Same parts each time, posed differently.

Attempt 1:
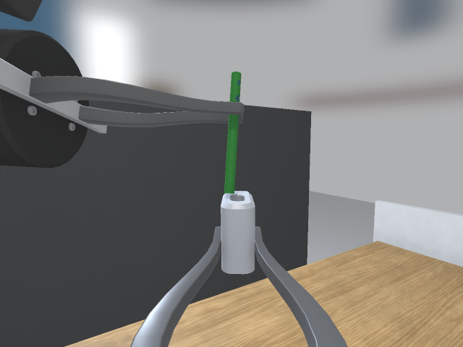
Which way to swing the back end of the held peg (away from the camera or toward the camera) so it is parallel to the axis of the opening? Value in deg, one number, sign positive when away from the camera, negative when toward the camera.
-12
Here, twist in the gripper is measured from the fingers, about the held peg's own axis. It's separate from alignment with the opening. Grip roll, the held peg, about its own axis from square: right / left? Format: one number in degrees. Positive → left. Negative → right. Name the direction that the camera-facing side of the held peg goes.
0
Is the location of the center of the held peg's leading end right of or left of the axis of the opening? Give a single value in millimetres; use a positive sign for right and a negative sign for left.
-4.9
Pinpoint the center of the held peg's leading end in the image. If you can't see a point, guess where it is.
(229, 193)
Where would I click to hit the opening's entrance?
(237, 197)
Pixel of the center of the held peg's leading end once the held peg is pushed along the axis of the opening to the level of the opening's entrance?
(229, 196)
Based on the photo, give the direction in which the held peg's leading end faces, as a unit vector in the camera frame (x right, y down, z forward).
[-0.06, 1.00, -0.08]
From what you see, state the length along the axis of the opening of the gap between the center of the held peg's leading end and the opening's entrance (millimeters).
1.7

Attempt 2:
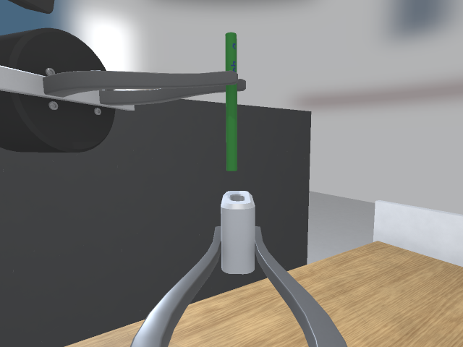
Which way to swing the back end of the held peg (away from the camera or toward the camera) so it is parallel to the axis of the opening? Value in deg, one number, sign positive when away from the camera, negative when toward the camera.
0
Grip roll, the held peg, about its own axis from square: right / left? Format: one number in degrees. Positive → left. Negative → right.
-15
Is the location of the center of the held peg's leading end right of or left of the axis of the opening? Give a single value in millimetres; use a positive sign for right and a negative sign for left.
-3.2
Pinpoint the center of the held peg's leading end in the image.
(232, 169)
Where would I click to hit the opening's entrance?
(237, 197)
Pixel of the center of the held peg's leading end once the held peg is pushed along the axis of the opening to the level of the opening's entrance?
(232, 197)
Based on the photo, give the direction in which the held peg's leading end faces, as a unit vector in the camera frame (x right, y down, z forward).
[0.01, 0.99, 0.13]
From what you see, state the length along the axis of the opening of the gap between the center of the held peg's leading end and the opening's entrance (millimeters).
16.1

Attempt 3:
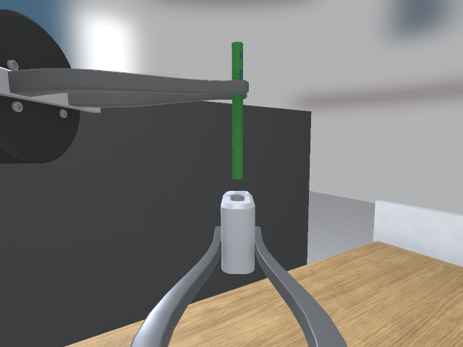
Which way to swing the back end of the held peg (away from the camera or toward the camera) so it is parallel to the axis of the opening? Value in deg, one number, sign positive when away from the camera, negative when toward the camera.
0
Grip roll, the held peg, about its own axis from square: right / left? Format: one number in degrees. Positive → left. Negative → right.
0
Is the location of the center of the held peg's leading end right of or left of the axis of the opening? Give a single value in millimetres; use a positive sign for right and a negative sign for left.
0.0
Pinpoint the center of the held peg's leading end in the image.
(237, 177)
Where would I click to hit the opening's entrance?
(237, 197)
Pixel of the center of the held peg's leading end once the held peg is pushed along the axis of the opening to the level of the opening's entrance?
(237, 197)
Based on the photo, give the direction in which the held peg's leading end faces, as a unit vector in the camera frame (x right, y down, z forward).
[0.01, 0.99, 0.13]
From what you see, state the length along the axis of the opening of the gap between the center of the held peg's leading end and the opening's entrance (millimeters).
11.5

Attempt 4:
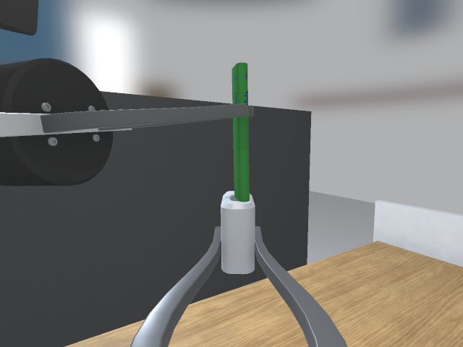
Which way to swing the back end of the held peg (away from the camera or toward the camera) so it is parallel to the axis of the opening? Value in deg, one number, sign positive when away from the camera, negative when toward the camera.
0
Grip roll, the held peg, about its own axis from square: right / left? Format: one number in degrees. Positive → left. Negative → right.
-28
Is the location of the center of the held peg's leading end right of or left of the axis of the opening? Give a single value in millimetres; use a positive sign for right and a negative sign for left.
2.2
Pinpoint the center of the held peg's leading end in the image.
(241, 198)
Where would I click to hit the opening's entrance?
(237, 197)
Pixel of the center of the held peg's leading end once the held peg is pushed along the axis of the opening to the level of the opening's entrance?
(241, 199)
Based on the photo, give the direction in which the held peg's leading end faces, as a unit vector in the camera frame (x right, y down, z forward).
[0.02, 0.99, 0.13]
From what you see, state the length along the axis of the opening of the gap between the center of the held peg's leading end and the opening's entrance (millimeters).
0.2
